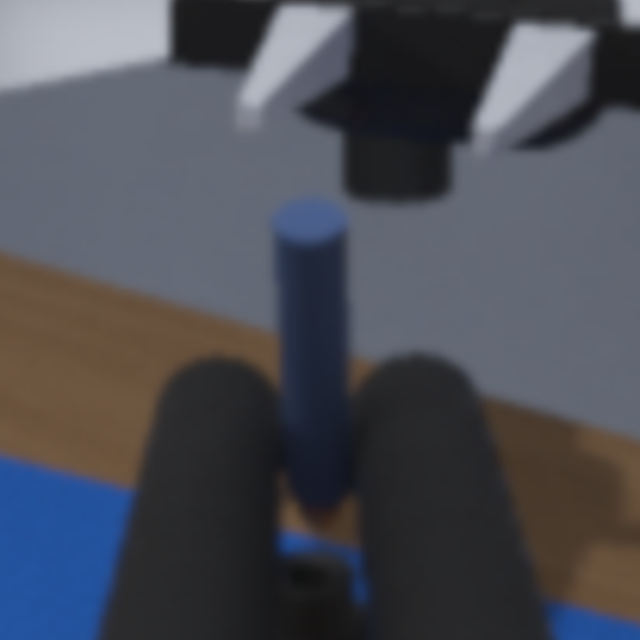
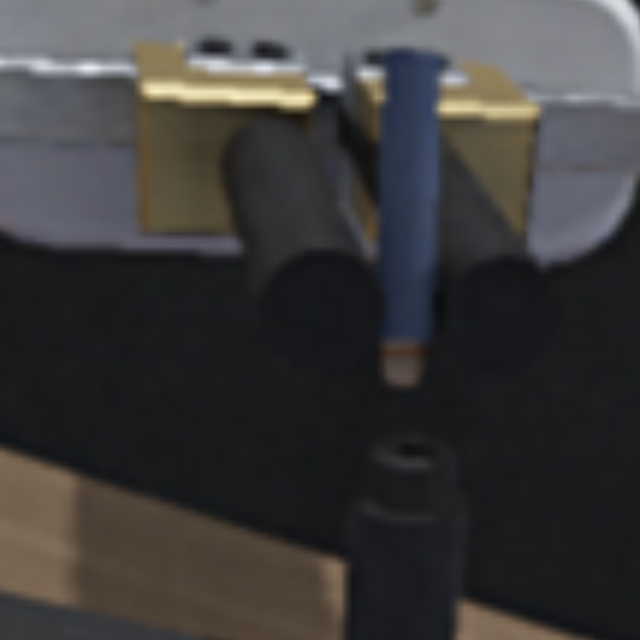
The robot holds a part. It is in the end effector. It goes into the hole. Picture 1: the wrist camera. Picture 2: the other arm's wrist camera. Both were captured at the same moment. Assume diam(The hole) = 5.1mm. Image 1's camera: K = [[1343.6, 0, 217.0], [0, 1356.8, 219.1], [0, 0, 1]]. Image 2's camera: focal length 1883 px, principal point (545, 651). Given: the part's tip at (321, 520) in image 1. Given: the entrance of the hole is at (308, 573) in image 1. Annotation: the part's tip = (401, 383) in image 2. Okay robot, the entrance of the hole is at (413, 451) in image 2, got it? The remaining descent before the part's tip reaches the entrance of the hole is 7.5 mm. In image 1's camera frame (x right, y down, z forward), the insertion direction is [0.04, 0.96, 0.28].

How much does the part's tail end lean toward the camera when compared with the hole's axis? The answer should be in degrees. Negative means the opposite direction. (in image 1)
17

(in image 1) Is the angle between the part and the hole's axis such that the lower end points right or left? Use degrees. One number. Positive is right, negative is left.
1

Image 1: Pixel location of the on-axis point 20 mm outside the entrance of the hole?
(303, 398)

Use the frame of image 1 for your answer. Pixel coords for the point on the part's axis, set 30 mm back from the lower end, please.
(312, 284)

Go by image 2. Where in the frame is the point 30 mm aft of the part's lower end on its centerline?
(410, 117)

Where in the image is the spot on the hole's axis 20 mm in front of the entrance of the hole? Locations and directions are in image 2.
(426, 286)

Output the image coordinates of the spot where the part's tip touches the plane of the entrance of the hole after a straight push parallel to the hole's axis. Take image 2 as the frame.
(397, 443)

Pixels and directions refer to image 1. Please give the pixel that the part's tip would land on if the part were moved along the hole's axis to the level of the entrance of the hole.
(322, 585)

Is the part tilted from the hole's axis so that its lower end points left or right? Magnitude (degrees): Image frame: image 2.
right, 2 degrees
